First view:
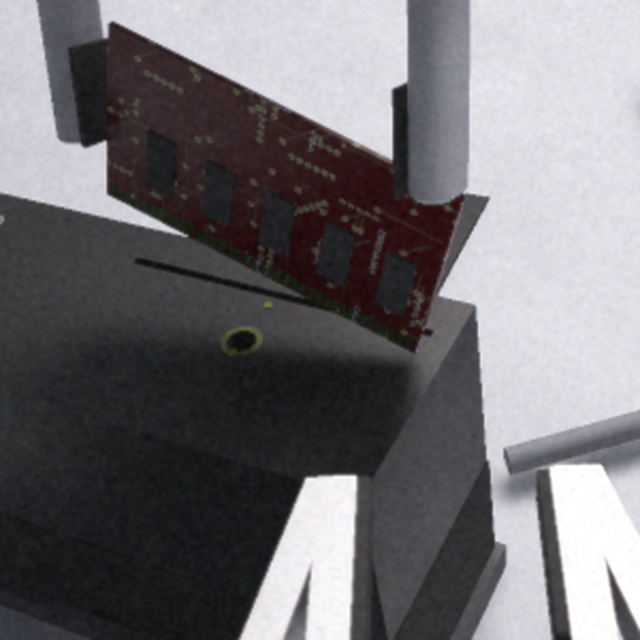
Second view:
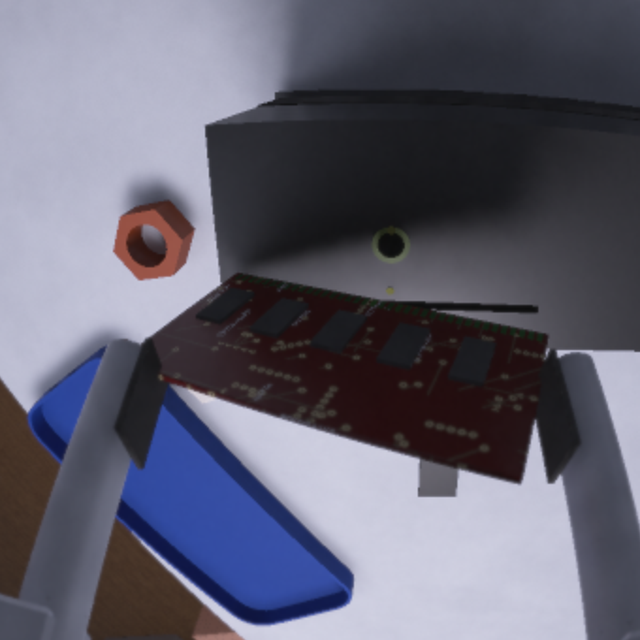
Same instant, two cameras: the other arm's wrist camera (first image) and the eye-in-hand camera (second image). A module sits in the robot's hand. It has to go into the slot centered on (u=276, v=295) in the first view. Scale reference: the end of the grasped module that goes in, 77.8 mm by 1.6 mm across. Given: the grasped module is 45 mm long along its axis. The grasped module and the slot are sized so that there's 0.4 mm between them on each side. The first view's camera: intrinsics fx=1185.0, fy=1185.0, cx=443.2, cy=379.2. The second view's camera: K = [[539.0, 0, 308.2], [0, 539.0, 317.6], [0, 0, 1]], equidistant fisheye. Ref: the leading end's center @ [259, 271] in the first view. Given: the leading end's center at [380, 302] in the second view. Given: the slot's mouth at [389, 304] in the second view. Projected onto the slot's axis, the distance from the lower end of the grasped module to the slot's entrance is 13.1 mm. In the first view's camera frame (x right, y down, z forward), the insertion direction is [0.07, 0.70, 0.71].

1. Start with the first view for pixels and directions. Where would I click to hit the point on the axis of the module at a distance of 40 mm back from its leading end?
[280, 128]
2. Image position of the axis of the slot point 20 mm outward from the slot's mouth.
[260, 226]
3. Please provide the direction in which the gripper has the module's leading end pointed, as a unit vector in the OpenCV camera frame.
[-0.22, 0.62, 0.75]
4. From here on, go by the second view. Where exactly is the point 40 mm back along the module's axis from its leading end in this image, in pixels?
[302, 402]
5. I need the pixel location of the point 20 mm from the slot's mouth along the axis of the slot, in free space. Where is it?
[387, 342]
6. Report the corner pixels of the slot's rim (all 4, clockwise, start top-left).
[245, 296], [535, 305], [533, 313], [246, 304]
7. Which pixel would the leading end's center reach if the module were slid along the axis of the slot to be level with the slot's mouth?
[382, 280]
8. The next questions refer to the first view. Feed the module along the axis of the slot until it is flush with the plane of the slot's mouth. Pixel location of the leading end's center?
[270, 315]
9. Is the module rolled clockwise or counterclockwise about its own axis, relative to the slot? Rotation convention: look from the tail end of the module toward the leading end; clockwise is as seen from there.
clockwise
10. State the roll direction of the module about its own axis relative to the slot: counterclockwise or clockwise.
clockwise
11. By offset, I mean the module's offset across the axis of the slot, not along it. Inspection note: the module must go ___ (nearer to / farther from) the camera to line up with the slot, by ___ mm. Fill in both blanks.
Farther from, 6 mm
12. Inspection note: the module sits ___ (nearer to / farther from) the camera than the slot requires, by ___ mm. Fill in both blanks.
Nearer to, 6 mm
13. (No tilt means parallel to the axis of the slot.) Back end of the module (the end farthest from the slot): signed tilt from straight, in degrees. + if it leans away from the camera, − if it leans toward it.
-9°
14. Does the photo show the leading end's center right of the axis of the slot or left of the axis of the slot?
left
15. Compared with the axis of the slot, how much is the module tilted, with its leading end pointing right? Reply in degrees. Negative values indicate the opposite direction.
-15
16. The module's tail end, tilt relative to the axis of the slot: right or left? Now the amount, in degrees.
right, 15 deg
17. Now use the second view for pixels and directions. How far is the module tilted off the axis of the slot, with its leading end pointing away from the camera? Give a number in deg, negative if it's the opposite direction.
-3
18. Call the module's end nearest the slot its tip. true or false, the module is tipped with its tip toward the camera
true
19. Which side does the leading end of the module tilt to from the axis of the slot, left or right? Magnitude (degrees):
right, 17 deg
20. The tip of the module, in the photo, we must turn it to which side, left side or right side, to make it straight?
left
